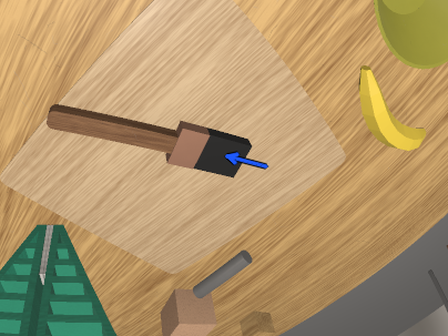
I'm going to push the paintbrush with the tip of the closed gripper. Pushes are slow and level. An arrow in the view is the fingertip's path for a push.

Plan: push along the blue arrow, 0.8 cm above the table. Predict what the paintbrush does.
It slides along with almost no turn.
